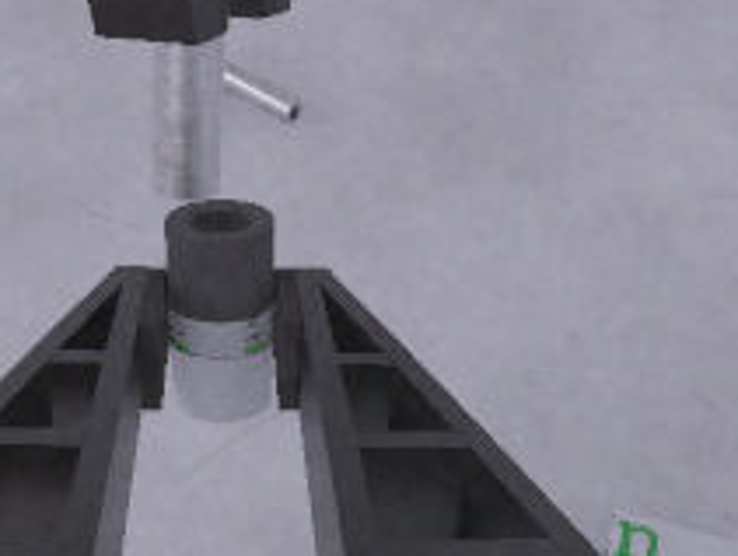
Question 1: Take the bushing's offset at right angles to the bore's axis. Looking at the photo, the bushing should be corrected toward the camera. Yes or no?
No

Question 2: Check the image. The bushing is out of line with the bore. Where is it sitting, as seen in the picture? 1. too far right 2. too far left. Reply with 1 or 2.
2

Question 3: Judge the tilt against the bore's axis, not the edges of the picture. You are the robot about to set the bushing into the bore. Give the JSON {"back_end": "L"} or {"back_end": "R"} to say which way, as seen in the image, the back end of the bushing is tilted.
{"back_end": "R"}
